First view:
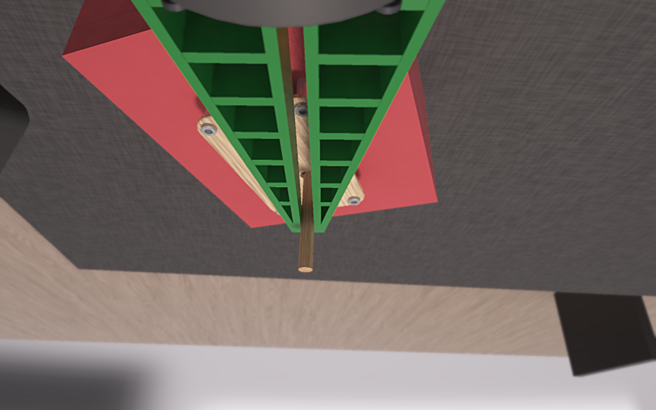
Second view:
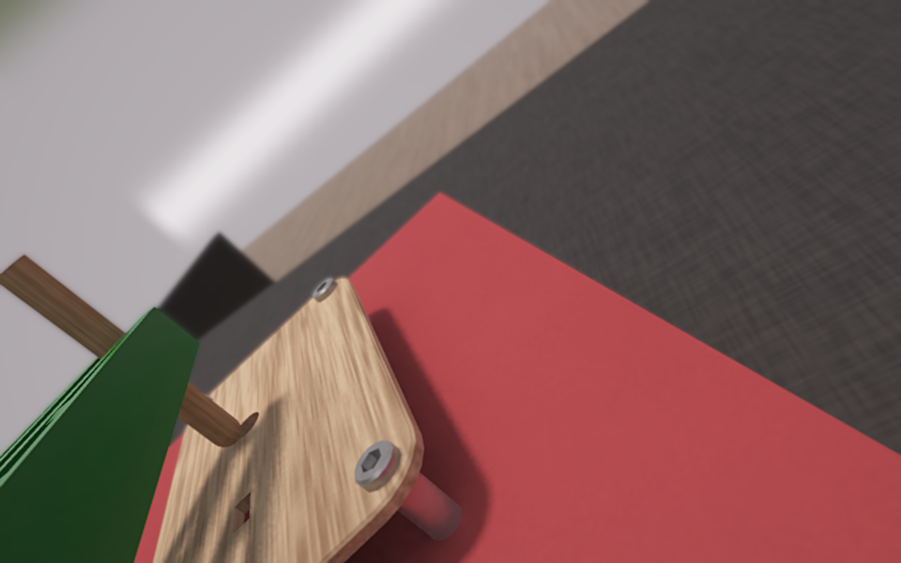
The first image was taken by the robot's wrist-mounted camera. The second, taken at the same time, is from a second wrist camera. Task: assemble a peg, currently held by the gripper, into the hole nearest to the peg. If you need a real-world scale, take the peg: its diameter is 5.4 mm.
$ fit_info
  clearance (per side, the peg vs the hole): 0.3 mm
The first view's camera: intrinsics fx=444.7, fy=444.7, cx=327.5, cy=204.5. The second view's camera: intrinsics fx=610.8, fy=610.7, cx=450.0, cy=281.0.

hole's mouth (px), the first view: [306, 175]
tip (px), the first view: [309, 172]
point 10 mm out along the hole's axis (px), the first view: [306, 195]
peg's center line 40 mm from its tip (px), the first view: [305, 258]
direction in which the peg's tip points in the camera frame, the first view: [0.02, -0.88, 0.47]
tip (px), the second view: [236, 440]
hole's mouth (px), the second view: [246, 425]
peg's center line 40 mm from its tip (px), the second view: [36, 287]
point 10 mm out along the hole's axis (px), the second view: [203, 392]
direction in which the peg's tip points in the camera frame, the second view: [0.62, 0.68, 0.39]
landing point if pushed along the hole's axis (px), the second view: [237, 440]
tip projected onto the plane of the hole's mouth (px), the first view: [309, 172]

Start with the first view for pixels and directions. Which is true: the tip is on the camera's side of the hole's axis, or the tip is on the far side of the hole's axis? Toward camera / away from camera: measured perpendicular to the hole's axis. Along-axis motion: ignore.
camera's side

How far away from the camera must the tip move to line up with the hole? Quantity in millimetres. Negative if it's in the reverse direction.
2.9

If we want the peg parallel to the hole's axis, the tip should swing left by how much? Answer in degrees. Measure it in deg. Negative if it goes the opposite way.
1
